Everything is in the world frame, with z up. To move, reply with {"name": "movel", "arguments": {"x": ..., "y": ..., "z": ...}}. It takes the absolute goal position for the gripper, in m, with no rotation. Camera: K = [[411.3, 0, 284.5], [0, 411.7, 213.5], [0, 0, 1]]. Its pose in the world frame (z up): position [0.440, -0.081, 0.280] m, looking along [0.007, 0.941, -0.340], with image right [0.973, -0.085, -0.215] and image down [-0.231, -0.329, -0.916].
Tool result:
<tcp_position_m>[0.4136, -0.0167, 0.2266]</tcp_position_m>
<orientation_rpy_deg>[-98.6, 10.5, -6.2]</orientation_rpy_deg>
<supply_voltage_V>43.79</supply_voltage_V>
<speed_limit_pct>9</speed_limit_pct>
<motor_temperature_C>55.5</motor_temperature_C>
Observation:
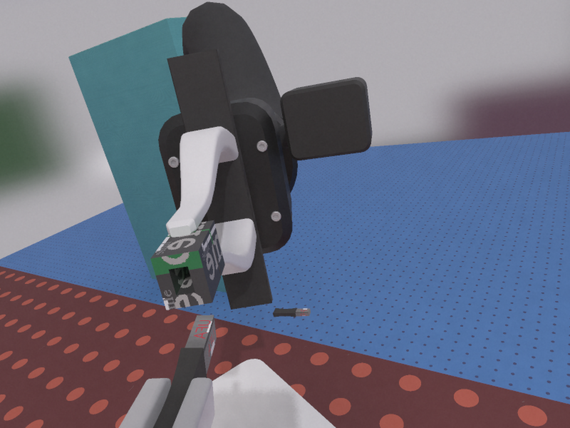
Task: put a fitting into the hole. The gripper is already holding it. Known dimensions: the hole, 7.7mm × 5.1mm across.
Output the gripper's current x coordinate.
0.4136

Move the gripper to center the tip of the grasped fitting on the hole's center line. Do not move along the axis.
{"name": "movel", "arguments": {"x": 0.4079, "y": -0.0159, "z": 0.2359}}
